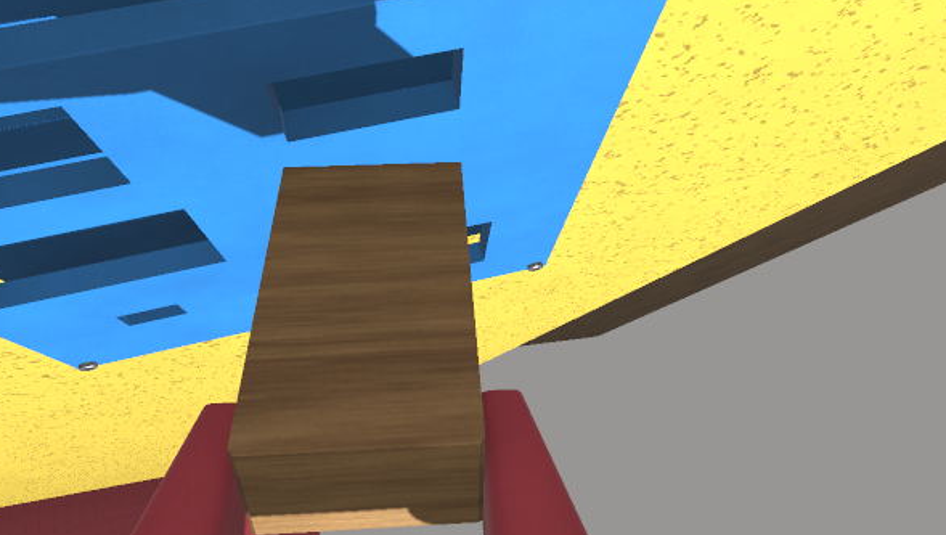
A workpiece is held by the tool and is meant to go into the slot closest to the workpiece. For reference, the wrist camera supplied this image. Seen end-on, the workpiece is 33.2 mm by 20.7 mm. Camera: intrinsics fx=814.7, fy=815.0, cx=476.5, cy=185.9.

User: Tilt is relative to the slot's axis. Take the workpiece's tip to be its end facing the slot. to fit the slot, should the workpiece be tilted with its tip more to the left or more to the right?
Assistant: left
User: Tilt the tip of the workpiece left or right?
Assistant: Left
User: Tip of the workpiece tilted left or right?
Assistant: Right
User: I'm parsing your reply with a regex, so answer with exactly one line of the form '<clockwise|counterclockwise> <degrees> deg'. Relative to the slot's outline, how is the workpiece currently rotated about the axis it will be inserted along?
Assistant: clockwise 2 deg
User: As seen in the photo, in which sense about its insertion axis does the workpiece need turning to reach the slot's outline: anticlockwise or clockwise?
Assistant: anticlockwise
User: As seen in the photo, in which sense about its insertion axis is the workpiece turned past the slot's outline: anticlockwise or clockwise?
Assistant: clockwise
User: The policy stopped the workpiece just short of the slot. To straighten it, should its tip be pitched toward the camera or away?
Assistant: Its tip should be pitched toward the camera.
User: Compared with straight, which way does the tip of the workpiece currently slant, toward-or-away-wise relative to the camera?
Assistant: Away from the camera
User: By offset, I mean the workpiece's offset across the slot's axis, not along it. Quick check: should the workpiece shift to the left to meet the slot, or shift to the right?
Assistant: It should shift to the right.
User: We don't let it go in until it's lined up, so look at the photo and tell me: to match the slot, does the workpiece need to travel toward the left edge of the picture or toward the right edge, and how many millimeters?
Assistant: Toward the right edge, 3.4 mm
